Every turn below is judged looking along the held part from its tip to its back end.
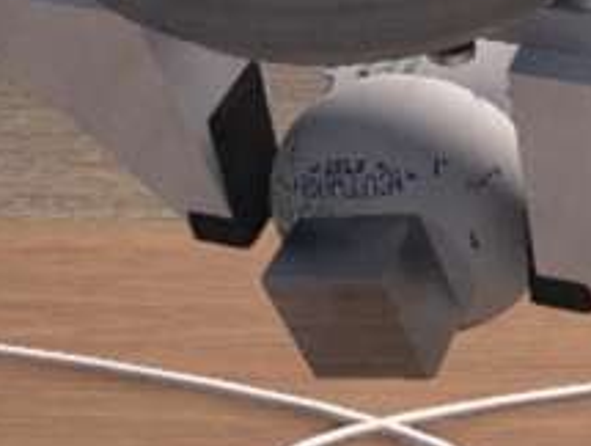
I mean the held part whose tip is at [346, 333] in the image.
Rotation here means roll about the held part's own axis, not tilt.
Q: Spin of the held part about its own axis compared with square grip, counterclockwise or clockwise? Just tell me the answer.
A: counterclockwise

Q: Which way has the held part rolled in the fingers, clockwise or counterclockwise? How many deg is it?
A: 16° counterclockwise
